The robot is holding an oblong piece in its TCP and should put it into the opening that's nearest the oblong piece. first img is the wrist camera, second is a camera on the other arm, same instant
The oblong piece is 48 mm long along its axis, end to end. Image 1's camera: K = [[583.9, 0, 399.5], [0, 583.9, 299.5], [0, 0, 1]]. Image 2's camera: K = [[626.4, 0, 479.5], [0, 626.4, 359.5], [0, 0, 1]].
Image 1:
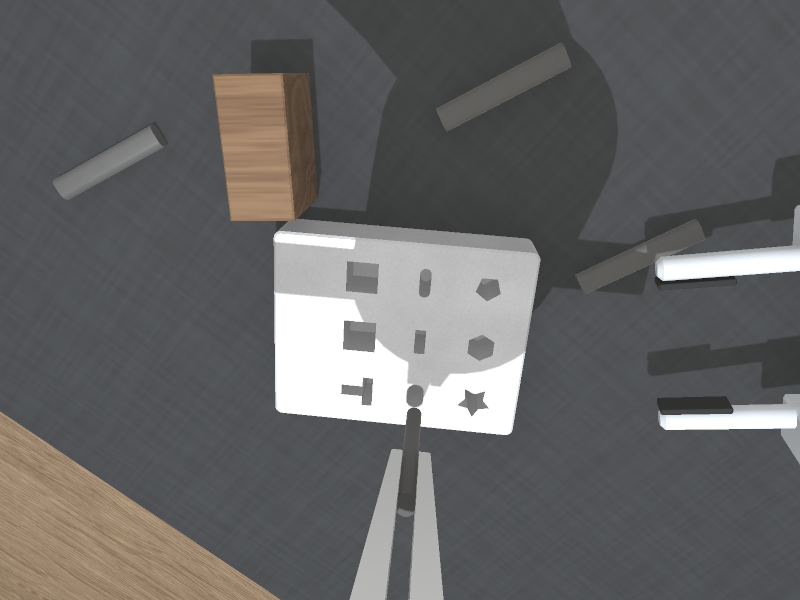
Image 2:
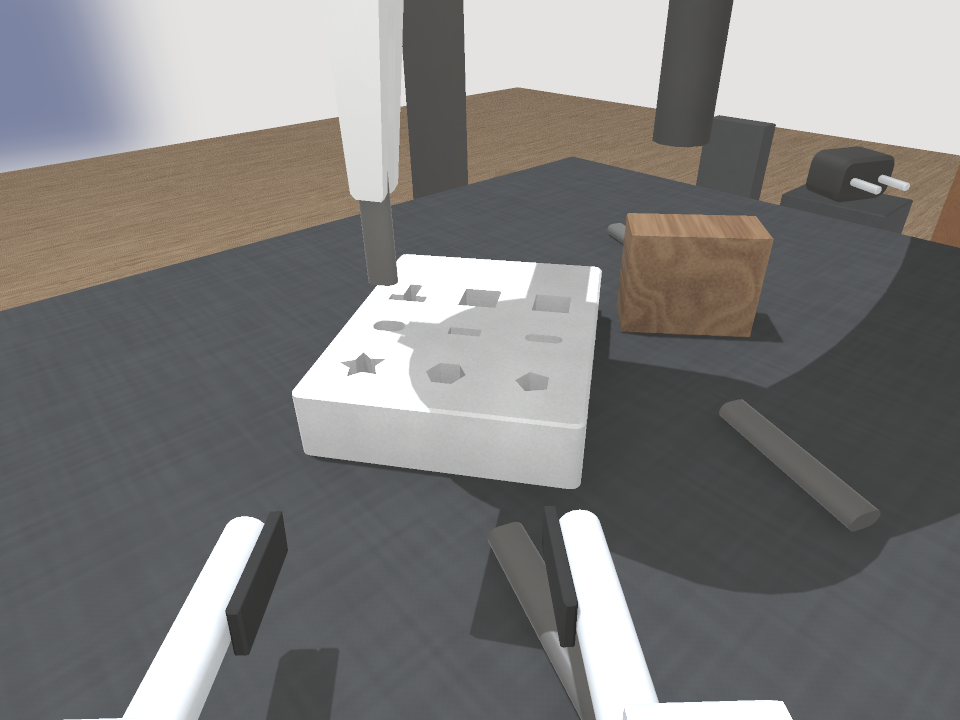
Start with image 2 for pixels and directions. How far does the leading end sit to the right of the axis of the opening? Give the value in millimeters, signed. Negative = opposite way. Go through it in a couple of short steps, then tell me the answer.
Leading end at [383, 281], opening at [389, 325]
Gap along the axis ≈ 15.2 mm
Pushed straight in, it lands at [388, 325]
Its miss has a component of 1.4 px left
Scale that way ≈ 3.19 px/mm
Offset = 1.4 / 3.19 = 0.4 mm
=> -0.4
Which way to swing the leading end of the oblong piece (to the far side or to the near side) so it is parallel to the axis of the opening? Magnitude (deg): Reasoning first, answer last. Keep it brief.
If it were straight, the oblong piece would be seen about 66° from end-on
It's seen about 66° from end-on
Its tail end leans 66 - 66 = 0°
=> 0 deg
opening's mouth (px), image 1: [414, 396]
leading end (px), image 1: [413, 417]
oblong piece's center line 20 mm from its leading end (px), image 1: [411, 449]
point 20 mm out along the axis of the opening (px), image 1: [412, 424]
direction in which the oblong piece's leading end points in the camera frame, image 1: [0.07, -0.36, 0.93]
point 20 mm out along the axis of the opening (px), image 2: [383, 266]
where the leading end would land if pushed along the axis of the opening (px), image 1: [415, 397]
